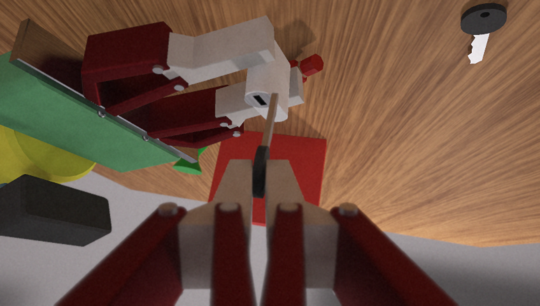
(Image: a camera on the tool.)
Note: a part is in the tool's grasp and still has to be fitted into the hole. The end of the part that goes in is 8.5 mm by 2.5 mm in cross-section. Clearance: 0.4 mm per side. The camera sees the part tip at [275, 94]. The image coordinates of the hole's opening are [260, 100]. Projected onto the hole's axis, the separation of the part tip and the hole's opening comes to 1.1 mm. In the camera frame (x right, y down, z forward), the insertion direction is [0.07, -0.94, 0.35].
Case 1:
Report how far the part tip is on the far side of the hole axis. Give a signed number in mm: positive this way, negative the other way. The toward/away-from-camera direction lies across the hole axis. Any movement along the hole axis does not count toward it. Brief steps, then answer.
Tip at [275, 94], hole at [260, 100]
Gap along the axis ≈ 1.1 mm
Pushed straight in, it lands at [275, 92]
Its miss has a component of 8.8 px to the near side
Scale that way ≈ 1.11 px/mm
Offset = 8.8 / 1.11 = 7.9 mm
Answer: -7.9
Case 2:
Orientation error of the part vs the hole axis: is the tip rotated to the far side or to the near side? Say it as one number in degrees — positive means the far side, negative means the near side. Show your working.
Tip at [275, 94]
30 mm back along its center line: [264, 153]
If it were straight, that would be at [271, 160]
The difference has a component of 4.4 px to the near side
At about 0.85 px/mm, that's 4.4 / 0.85 = 5.2 mm
Its back end leans asin(5.2 / 30) = 10° that way, so its tip points to the far side
Answer: 10
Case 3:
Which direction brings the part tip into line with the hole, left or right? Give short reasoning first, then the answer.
Tip at [275, 94], hole at [260, 100]
Gap along the axis ≈ 1.1 mm
Pushed straight in, it lands at [275, 92]
Its miss has a component of 15.2 px right
Scale that way ≈ 2.24 px/mm
Offset = 15.2 / 2.24 = 6.8 mm
Answer: left
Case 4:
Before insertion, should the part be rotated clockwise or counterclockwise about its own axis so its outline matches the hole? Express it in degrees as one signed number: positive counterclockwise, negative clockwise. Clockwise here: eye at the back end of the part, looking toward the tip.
19
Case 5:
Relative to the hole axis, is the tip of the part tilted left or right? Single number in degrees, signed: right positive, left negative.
6
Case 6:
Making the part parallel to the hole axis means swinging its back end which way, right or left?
right
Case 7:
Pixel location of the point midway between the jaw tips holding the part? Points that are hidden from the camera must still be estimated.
[259, 182]
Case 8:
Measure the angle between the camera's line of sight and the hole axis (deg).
61°
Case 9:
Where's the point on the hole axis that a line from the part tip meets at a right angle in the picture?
[259, 102]
